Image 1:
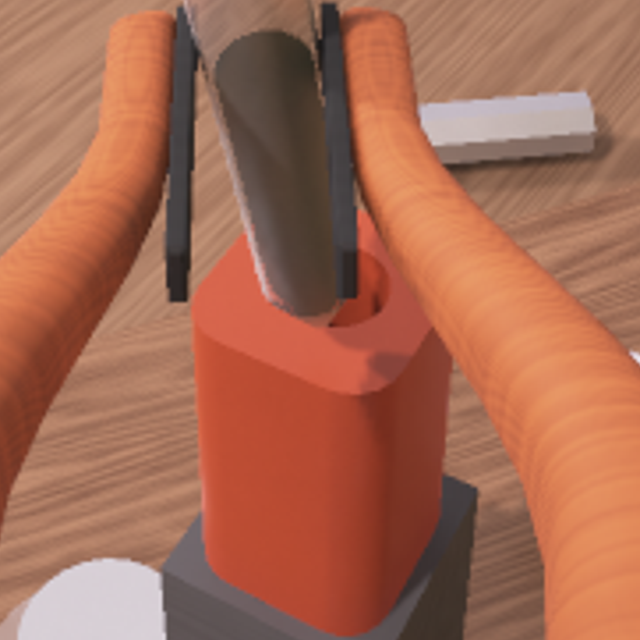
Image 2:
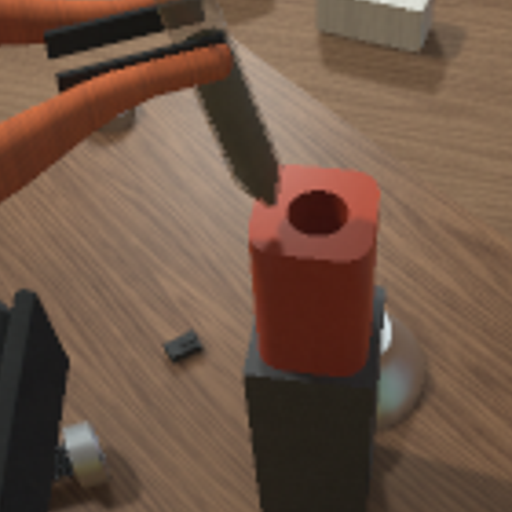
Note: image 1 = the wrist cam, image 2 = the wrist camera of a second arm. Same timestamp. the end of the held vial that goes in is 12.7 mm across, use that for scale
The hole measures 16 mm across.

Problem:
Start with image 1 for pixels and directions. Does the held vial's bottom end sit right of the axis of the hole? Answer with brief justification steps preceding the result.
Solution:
Leading end at [319, 317], hole at [333, 284]
Gap along the axis ≈ 5.9 mm
Pushed straight in, it lands at [318, 348]
Its miss has a component of 13.9 px left
Scale that way ≈ 7.33 px/mm
Offset = 13.9 / 7.33 = 1.9 mm
Final answer: No

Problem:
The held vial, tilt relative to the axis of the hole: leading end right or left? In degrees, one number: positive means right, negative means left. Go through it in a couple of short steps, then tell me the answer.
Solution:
Leading end at [319, 317]
50 mm back along its center line: [266, 80]
If it were straight, that would be at [323, 7]
The difference has a component of 53.7 px left
At about 9.08 px/mm, that's 53.7 / 9.08 = 5.9 mm
Its back end leans asin(5.9 / 50) = 7° that way, so its leading end points right
Final answer: +7

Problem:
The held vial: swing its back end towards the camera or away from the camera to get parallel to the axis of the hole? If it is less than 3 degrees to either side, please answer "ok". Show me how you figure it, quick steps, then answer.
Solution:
Leading end at [319, 317]
50 mm back along its center line: [266, 80]
If it were straight, that would be at [323, 7]
The difference has a component of 62.7 px towards the camera
At about 5.51 px/mm, that's 62.7 / 5.51 = 11.4 mm
Its back end leans asin(11.4 / 50) = 13° that way, so its leading end points away from the camera
Final answer: Away

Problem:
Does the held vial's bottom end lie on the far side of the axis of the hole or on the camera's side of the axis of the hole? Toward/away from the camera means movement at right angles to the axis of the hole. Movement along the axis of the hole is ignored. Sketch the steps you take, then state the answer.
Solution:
Image 1: leading end at [319, 317], hole at [333, 284]
Image 2: leading end at [271, 203], hole at [318, 212]
Let g be the gap along the axis, d the offset away from image 1's camera, and s the offset to the right in image 1
s ≈ -1.9 mm
In image 1 it looks -4.3 mm out along the axis: 0.7 g + 0.72 d = -4.3
In image 2 it looks -11.7 mm across the axis (right is positive): 0.95 d + 0.32 s = -11.7
Solving: g = 5.9 mm, d = -11.7 mm
Final answer: Camera's side
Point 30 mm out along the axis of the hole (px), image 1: [337, 118]
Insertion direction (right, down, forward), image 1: [0.01, 0.82, 0.57]
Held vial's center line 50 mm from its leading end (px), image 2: [206, 50]
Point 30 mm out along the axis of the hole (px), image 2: [317, 129]
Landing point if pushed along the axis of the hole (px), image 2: [272, 218]
